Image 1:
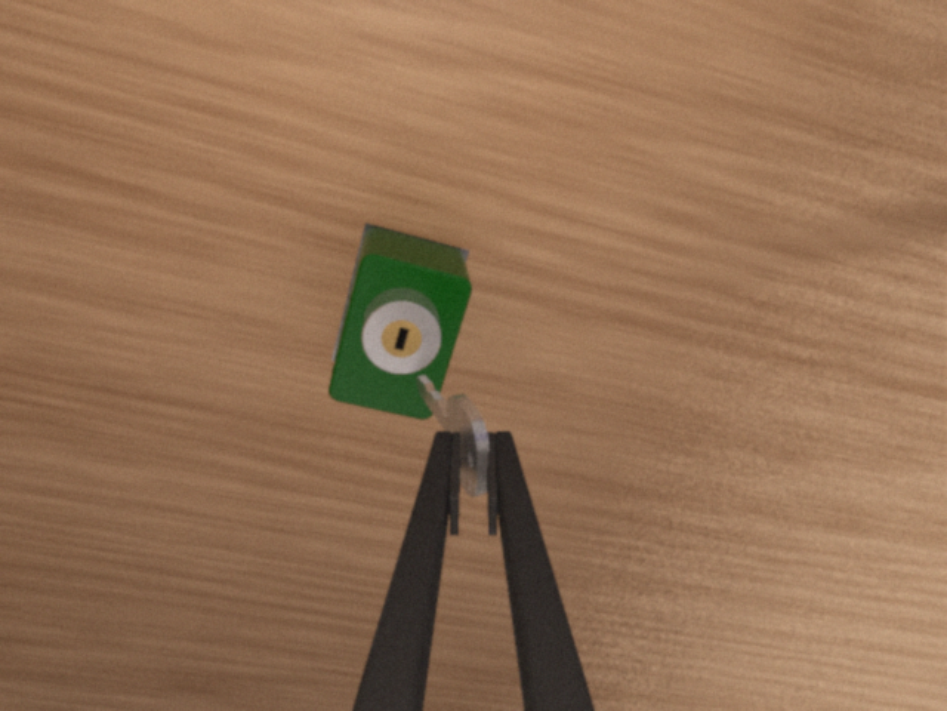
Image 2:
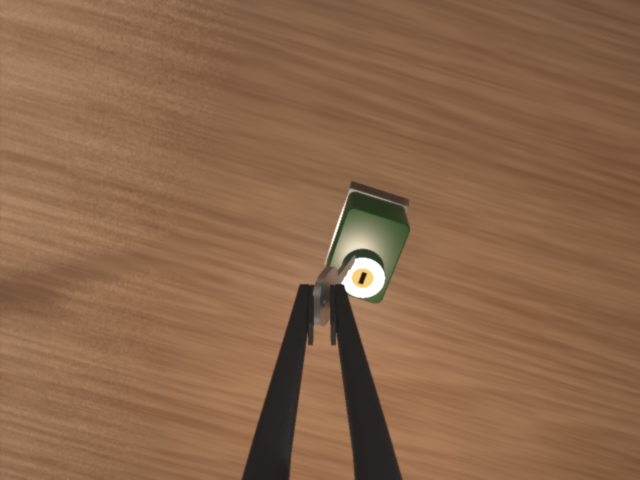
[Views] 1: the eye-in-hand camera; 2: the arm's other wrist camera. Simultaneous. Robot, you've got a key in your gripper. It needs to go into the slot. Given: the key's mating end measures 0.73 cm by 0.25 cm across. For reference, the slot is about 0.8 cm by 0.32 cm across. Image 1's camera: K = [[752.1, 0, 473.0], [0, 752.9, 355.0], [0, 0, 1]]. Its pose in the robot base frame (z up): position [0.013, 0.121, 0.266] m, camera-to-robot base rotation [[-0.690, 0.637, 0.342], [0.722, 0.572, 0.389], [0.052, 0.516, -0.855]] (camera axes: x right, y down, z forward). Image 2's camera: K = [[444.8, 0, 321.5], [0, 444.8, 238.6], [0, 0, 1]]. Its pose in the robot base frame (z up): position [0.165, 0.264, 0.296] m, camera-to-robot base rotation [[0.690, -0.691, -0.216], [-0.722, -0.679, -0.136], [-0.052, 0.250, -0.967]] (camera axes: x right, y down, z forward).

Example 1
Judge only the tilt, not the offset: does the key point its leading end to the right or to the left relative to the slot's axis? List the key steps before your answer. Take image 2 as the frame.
Leading end at (353, 258)
50 mm back along its center line: (322, 300)
If it were straight, that would be at (351, 302)
The difference has a component of 28.6 px to the left
At about 2.16 px/mm, that's 28.6 / 2.16 = 13.2 mm
Its back end leans asin(13.2 / 50) = 15° that way, so its leading end points to the right
Final answer: Right

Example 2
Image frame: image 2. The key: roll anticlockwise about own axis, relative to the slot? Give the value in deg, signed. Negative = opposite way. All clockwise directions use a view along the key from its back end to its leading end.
17

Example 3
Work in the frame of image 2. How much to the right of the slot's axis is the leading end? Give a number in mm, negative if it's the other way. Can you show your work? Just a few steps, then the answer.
Leading end at (353, 258), slot at (362, 278)
Gap along the axis ≈ 2.8 mm
Pushed straight in, it lands at (353, 256)
Its miss has a component of 9.6 px to the left
Scale that way ≈ 1.75 px/mm
Offset = 9.6 / 1.75 = 5.5 mm
Final answer: -5.5

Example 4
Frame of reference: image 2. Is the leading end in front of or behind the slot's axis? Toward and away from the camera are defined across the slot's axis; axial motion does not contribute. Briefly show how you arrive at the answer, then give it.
Image 2: leading end at (353, 258), slot at (362, 278)
Image 1: leading end at (419, 379), slot at (401, 338)
Let g be the gap along the axis, d the offset away from image 2's camera, and s the offset to the right in image 2
s ≈ -5.5 mm
In image 2 it looks -11.0 mm out along the axis: 0.44 g + 0.9 d + 0.02 s = -11.0
In image 1 it looks 13.3 mm out along the axis: 0.39 g - 0.92 d + 0.03 s = 13.3
Solving: g = 2.8 mm, d = -13.5 mm
Final answer: In front

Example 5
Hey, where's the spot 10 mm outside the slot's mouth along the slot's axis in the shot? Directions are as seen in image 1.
(401, 351)

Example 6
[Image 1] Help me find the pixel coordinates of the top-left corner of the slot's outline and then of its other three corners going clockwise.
(399, 326), (409, 329), (403, 350), (393, 348)

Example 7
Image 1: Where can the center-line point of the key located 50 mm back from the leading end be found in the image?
(472, 452)

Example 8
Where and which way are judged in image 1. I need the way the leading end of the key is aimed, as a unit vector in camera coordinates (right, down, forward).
[-0.35, -0.38, 0.86]

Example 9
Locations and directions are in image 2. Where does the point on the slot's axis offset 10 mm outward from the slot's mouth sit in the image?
(362, 286)

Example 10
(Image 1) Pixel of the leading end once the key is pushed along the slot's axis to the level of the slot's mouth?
(419, 375)

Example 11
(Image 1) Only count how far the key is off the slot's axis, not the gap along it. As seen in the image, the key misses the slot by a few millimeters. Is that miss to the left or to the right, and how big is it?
To the right, 5.6 mm

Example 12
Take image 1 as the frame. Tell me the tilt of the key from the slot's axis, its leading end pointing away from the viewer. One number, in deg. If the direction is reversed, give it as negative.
1
